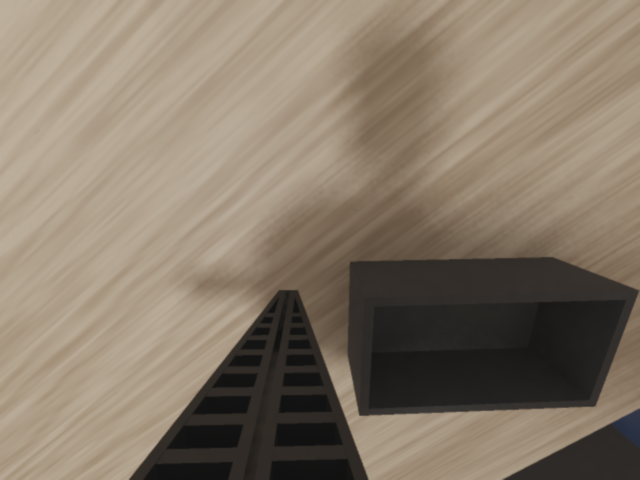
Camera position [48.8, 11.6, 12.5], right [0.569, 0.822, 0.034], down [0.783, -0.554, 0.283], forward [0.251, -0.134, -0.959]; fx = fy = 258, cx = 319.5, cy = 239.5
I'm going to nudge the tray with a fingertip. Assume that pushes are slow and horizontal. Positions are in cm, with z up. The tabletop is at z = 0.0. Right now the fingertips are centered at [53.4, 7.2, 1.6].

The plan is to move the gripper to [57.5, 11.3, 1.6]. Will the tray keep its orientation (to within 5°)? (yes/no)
yes
